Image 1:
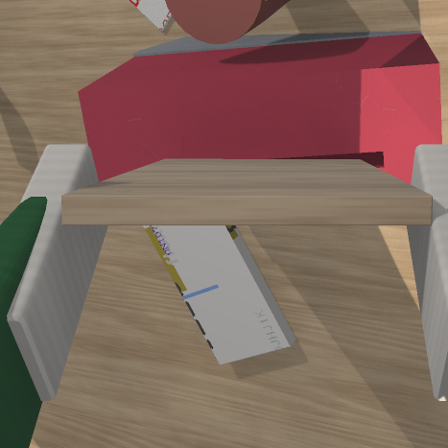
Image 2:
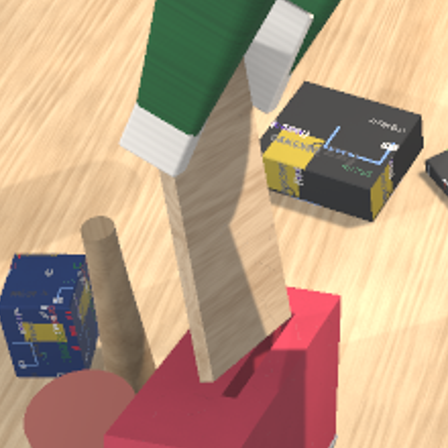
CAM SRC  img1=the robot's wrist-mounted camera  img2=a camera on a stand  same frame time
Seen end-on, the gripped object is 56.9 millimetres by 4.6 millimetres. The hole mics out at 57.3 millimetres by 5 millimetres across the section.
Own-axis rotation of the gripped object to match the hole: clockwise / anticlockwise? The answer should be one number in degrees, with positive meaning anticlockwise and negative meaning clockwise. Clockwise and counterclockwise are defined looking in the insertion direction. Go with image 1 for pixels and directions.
5
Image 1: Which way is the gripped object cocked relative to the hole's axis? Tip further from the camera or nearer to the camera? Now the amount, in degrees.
Further, 16°
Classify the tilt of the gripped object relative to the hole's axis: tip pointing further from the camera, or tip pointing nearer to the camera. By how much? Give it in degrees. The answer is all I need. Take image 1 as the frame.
Further, 16°
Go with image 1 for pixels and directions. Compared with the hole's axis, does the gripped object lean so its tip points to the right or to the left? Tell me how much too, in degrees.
Left, 1°
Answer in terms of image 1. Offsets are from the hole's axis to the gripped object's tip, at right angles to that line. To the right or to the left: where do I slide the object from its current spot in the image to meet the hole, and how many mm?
To the right, 6.8 mm
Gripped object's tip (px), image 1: (263, 167)
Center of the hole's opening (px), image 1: (287, 165)
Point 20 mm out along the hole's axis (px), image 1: (280, 189)
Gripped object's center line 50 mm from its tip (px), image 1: (257, 182)
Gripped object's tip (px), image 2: (247, 348)
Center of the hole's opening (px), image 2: (259, 352)
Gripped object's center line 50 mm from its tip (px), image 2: (219, 200)
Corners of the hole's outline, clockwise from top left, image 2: (281, 310), (295, 313), (236, 398), (220, 395)
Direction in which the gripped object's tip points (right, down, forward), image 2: [0.14, 0.97, 0.18]
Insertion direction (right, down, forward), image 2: [-0.09, 0.94, 0.34]
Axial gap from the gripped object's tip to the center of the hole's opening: 5.0 mm
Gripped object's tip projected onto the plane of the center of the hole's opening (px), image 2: (247, 361)
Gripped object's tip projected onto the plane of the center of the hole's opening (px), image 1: (265, 161)
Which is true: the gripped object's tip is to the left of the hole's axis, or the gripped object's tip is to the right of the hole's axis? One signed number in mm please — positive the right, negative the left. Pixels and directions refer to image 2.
-3.8
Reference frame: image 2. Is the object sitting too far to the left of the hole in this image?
Yes
